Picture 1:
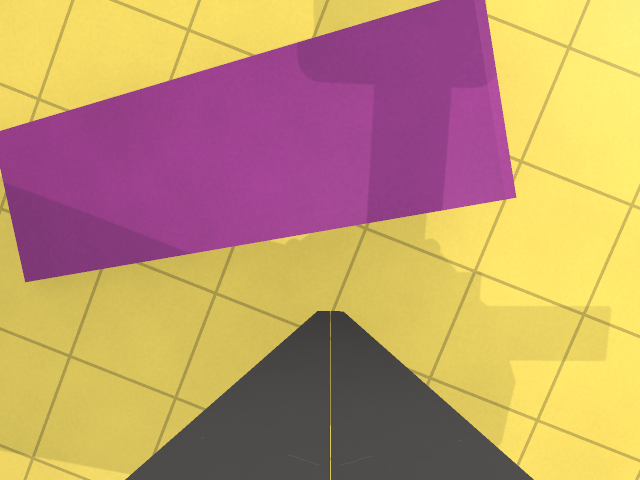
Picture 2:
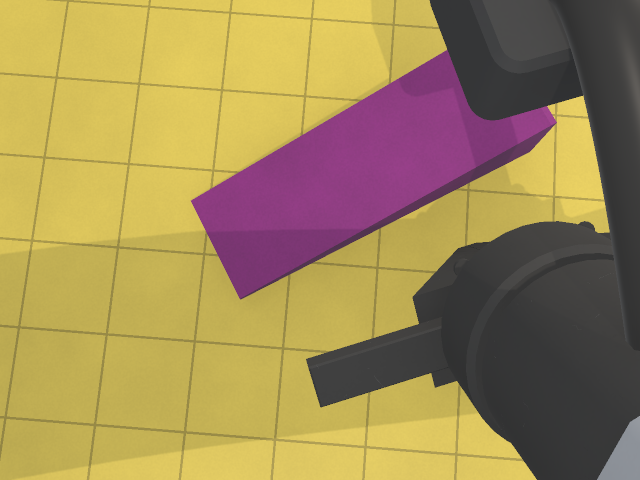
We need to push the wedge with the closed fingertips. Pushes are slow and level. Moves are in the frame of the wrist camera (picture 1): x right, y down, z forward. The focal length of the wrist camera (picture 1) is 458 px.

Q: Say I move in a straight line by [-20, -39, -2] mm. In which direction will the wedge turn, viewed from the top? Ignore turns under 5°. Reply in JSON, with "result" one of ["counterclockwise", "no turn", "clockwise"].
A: {"result": "clockwise"}

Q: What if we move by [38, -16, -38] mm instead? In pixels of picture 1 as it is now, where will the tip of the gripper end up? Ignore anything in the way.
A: [561, 264]

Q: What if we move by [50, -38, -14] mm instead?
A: [558, 158]

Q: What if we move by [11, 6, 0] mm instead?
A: [374, 341]

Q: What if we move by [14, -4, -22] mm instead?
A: [400, 317]
